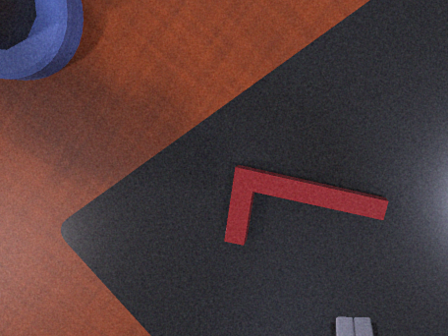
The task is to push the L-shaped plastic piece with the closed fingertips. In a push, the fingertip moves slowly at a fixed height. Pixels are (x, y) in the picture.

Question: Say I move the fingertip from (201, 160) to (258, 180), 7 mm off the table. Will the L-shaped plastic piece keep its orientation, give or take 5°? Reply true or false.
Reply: true
